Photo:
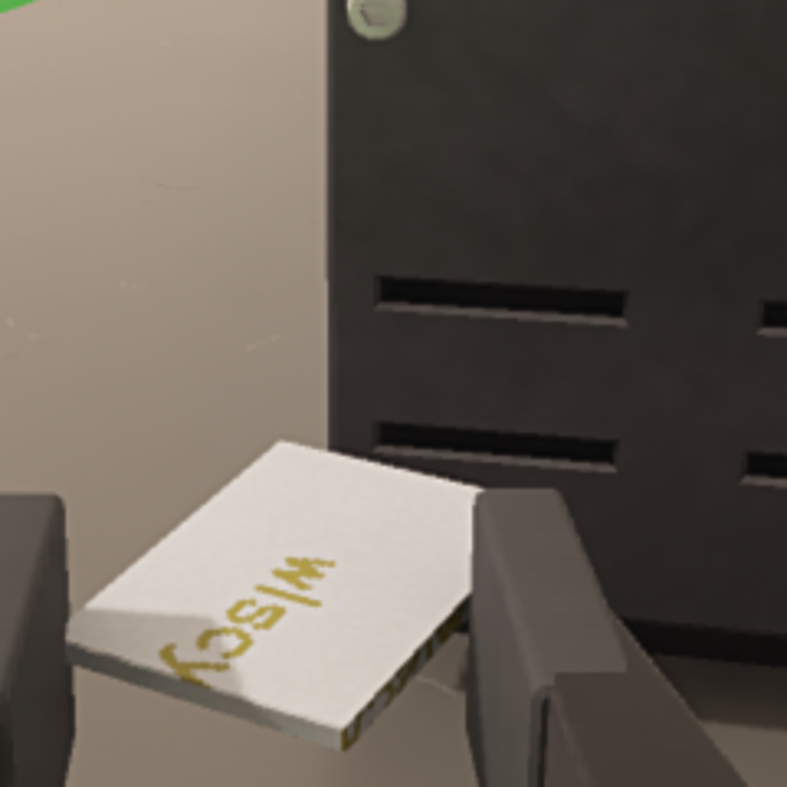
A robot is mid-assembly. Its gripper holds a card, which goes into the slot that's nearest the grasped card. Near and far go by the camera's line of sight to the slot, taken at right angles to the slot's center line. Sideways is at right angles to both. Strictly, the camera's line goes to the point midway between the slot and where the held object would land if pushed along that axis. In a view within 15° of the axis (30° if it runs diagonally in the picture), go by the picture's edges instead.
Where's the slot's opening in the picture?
[499, 300]
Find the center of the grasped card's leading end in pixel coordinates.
[411, 482]
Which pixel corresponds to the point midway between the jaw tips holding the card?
[269, 615]
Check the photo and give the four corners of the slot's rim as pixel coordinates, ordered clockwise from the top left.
[378, 280], [624, 296], [622, 320], [378, 304]
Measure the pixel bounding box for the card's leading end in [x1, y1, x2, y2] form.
[282, 439, 550, 527]
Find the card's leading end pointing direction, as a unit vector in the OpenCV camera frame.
[0.53, -0.50, 0.69]
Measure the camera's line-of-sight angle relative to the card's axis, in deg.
40.4 degrees
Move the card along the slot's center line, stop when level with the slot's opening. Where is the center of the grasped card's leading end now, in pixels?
[498, 299]
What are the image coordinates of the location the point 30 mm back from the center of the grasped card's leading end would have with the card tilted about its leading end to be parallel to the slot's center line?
[325, 663]
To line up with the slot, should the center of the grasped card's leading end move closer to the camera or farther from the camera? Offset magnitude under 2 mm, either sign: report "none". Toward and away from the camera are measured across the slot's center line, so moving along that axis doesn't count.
none
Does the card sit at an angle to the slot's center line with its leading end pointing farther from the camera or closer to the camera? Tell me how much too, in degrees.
closer, 12.2 degrees
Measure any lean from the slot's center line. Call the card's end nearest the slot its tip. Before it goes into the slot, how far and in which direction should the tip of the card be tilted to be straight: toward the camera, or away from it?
12.2° away from the camera
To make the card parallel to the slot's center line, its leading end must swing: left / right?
left
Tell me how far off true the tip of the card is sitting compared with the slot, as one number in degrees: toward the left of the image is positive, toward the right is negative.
-13.4°
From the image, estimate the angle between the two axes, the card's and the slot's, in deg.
18.1 degrees
